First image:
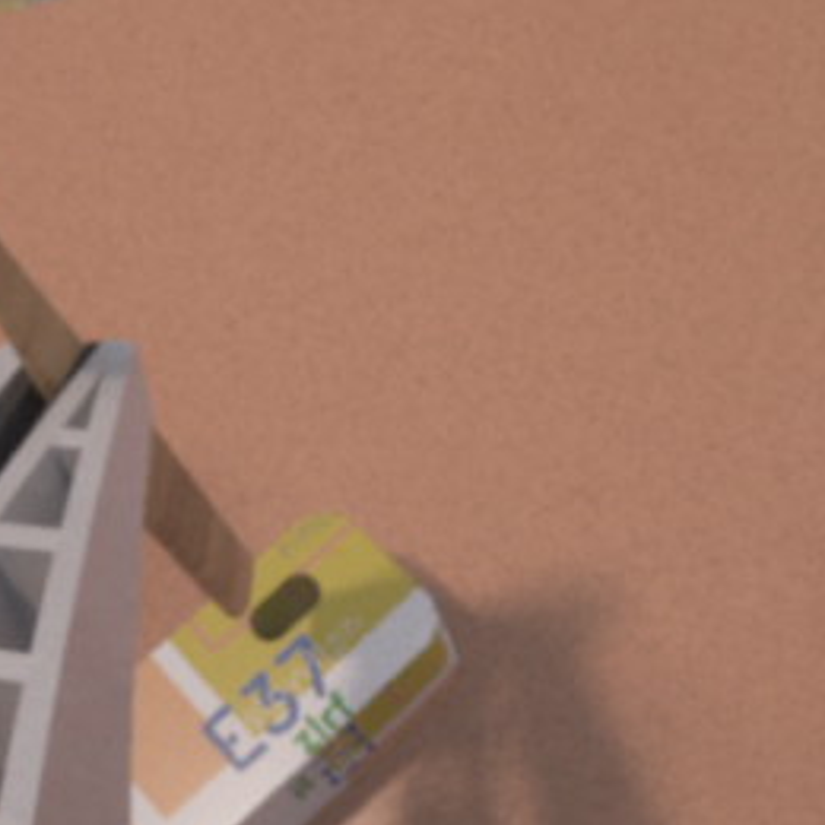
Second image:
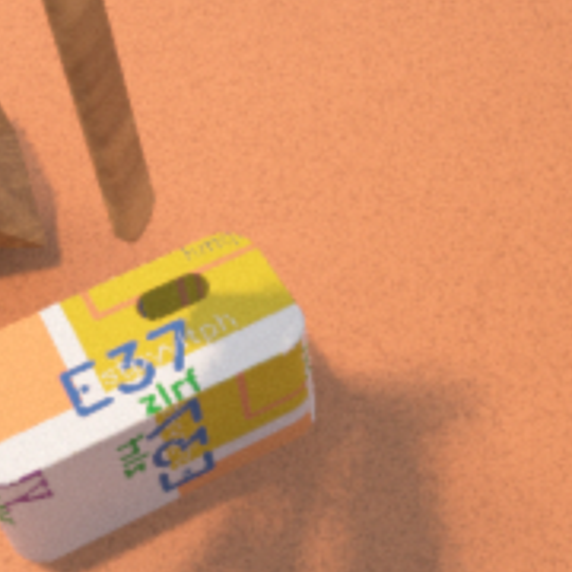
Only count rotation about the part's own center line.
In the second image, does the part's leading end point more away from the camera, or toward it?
away
